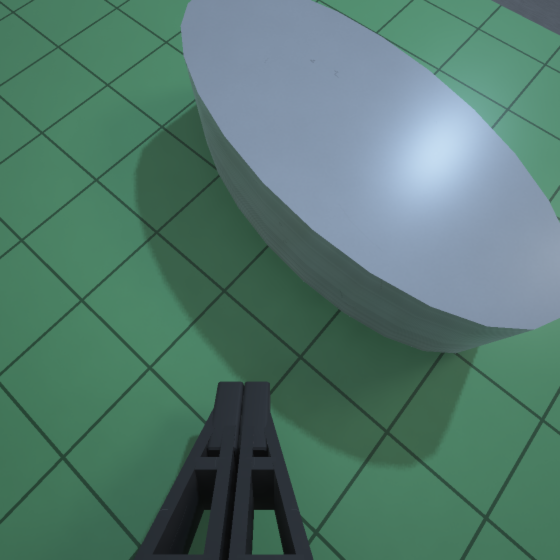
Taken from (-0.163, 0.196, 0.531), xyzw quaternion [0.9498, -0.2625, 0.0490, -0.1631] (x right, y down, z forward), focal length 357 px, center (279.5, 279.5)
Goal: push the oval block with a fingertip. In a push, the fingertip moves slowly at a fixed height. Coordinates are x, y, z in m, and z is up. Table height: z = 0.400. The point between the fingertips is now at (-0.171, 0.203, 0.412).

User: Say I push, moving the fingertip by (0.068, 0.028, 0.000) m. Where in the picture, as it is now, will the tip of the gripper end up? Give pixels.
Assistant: (368, 232)

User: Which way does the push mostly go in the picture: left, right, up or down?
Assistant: up

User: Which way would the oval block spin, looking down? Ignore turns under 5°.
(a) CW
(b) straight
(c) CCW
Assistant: c
